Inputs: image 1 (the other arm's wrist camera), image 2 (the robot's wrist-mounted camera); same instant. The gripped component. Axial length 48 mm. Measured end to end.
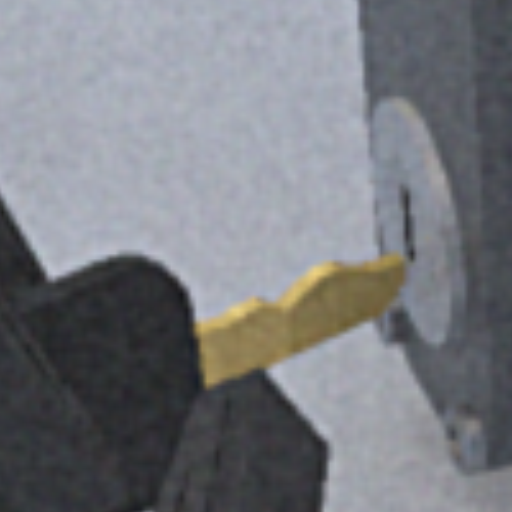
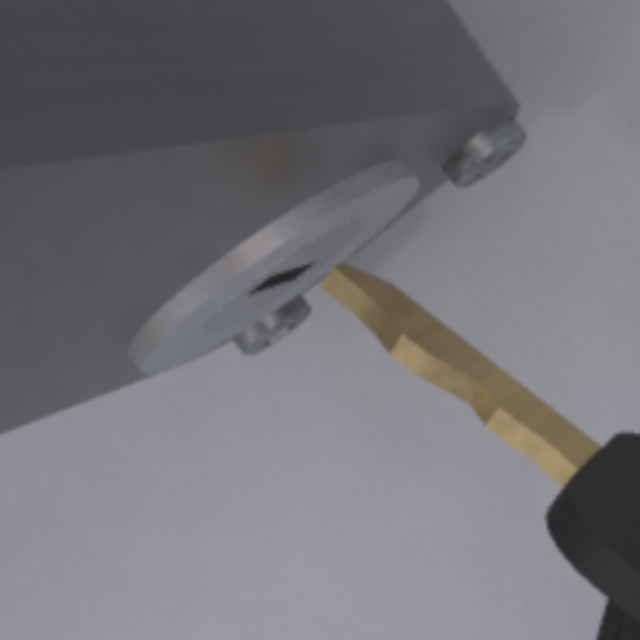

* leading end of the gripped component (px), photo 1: [401, 265]
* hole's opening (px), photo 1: [408, 223]
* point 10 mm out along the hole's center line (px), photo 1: [305, 246]
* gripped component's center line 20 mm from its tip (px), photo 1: [220, 347]
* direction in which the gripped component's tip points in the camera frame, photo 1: [0.78, -0.38, 0.50]
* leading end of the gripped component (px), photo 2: [332, 274]
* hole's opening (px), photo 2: [283, 277]
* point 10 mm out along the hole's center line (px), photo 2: [370, 394]
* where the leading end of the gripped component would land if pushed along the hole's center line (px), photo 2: [320, 257]
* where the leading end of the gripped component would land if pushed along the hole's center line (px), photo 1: [416, 262]

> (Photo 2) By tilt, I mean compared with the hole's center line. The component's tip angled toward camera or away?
away

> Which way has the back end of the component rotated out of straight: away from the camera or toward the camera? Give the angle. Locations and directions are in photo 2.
Toward the camera, 7°

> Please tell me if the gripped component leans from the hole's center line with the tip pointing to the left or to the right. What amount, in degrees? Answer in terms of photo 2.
left, 16°

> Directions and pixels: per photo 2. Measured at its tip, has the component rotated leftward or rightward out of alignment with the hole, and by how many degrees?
Leftward, 16°

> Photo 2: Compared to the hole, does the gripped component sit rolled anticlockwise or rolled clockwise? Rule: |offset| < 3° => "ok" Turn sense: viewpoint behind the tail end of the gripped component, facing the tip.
ok

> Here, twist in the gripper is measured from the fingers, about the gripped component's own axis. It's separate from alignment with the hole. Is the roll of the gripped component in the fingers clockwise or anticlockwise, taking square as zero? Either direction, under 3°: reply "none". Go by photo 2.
none
